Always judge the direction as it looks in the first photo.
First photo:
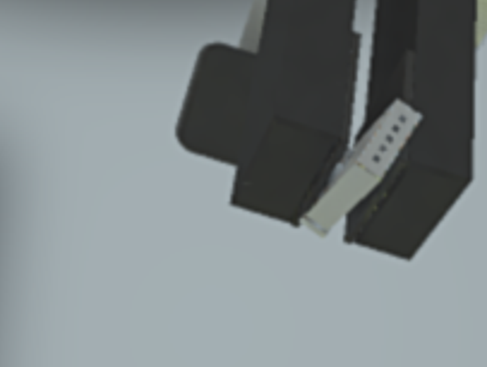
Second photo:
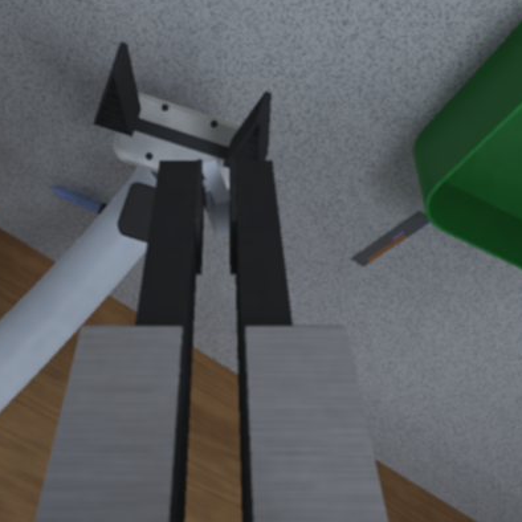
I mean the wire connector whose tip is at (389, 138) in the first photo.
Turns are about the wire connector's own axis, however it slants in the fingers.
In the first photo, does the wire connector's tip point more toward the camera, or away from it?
Toward
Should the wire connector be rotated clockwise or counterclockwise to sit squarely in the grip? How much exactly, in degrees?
Counterclockwise, 19.5°
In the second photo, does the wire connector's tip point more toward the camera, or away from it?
Away
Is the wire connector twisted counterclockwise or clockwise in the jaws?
Clockwise
